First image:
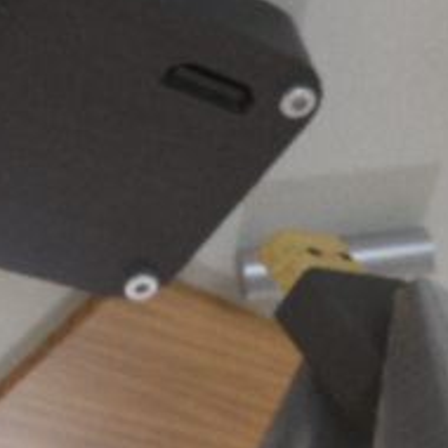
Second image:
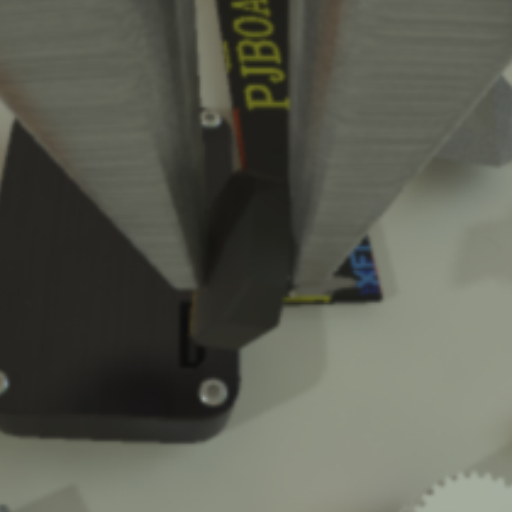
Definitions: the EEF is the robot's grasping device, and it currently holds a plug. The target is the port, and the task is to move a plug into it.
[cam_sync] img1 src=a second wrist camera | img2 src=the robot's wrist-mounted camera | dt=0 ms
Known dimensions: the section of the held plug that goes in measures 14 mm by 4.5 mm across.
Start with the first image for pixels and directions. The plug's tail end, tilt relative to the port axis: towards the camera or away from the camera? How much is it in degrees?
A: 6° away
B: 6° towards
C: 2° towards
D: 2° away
A
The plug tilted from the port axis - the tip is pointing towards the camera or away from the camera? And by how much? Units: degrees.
Towards, 6°
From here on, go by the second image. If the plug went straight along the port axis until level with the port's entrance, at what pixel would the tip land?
x=192, y=365
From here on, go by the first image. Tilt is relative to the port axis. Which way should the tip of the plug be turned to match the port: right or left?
Right
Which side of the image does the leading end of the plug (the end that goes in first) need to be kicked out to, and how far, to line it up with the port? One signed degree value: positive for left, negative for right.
-16°
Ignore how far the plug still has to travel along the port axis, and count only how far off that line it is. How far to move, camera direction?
5.1 mm toward the camera.
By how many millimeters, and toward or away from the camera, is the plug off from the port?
5.1 mm away from the camera.
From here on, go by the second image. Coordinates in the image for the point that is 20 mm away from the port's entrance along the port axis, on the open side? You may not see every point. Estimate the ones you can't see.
x=202, y=281
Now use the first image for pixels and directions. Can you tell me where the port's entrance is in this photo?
x=211, y=87
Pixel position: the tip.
x=300, y=245
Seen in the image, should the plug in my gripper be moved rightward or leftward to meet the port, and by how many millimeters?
Leftward, 4.2 mm
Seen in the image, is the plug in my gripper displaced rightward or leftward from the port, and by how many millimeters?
Rightward, 4.2 mm
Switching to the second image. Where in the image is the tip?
x=206, y=294
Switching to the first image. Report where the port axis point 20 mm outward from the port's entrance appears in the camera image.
x=244, y=189
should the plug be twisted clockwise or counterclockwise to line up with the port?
counterclockwise
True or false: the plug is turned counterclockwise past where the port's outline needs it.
False
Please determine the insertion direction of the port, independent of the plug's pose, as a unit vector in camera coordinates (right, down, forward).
[-0.28, -0.63, 0.73]
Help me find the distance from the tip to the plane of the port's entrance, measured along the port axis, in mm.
27.1 mm
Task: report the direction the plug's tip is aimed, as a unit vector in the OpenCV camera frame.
[-0.55, -0.57, 0.61]
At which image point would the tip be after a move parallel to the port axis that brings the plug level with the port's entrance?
x=249, y=102
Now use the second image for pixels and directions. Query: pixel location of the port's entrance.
x=192, y=334
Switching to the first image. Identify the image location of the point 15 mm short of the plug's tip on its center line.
x=371, y=331
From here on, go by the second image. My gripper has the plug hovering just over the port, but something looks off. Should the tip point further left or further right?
Further right.
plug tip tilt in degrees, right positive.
-11
